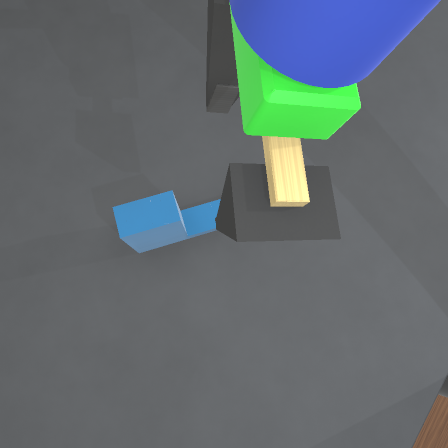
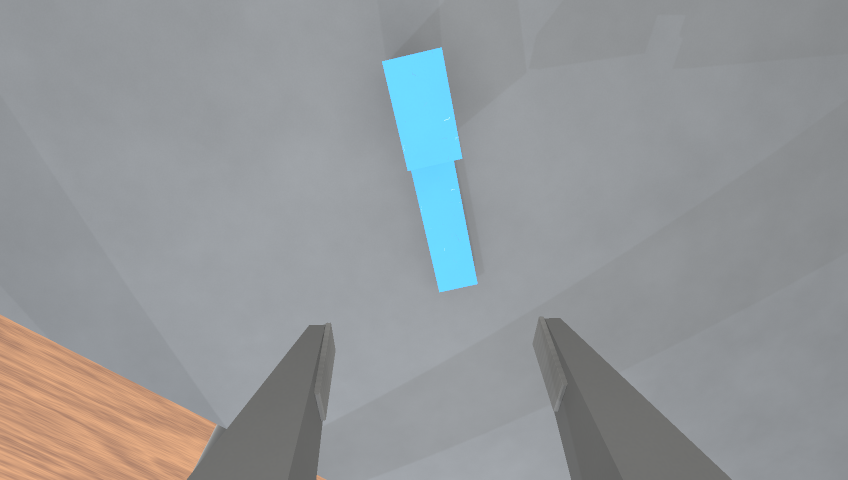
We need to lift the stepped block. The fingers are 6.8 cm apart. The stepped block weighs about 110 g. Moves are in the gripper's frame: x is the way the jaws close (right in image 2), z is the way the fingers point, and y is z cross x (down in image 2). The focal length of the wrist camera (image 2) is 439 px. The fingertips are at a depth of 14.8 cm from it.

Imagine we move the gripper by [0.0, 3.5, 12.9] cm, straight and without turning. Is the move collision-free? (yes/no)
yes

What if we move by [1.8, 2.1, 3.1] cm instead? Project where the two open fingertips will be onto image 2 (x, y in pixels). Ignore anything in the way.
[390, 313] and [550, 308]

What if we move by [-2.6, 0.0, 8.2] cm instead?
[298, 206] and [440, 203]

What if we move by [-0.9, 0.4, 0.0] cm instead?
[307, 344] and [507, 338]

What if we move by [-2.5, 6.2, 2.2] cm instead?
[297, 392] and [446, 386]
